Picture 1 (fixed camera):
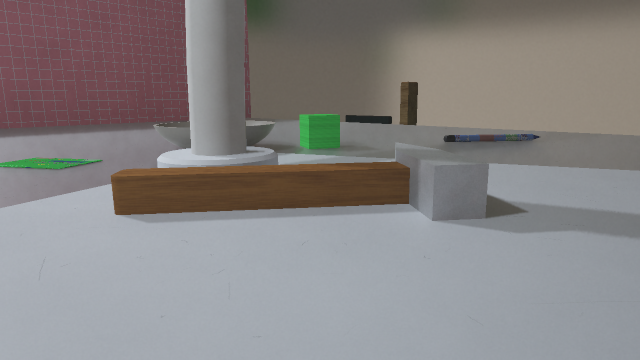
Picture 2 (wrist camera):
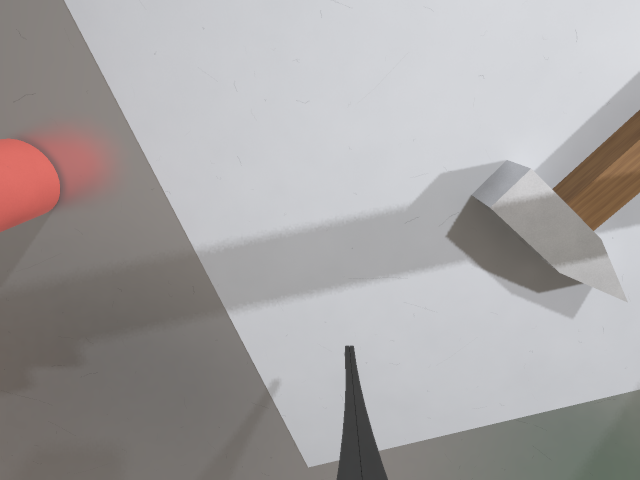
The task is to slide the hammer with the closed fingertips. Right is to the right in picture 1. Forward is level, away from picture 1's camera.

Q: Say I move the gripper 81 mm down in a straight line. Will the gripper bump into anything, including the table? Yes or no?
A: Yes
